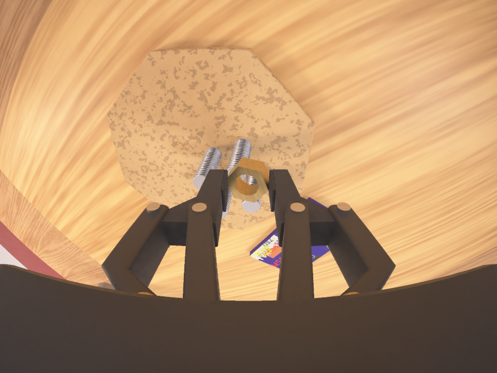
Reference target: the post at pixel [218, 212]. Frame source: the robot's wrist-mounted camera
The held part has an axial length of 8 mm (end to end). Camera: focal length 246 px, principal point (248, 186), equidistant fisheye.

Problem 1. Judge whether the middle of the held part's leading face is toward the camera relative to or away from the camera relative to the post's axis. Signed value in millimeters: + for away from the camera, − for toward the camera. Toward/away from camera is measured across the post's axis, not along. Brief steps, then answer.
Leading end at (250, 174), post at (218, 212)
Gap along the axis ≈ 5.8 mm
Pushed straight on, it lands at (252, 167)
Its miss has a component of 51.4 px toward the camera
Scale that way ≈ 1.49 px/mm
Offset = 51.4 / 1.49 = 34.5 mm
Answer: -34.5

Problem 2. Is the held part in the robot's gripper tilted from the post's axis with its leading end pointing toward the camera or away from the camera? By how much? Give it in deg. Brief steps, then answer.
Leading end at (250, 174)
10 mm back along its center line: (245, 187)
If it were straight, that would be at (248, 189)
The difference has a component of 1.2 px toward the camera
At about 1.88 px/mm, that's 1.2 / 1.88 = 0.6 mm
Its rear end leans asin(0.6 / 10) = 3° that way, so its leading end points away from the camera
Answer: 3° away

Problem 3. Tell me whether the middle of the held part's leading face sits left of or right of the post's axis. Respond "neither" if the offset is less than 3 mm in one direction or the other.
Right
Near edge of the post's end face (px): (220, 206)
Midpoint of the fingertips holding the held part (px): (248, 180)
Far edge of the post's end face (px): (217, 218)
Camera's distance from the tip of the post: 13.6 cm
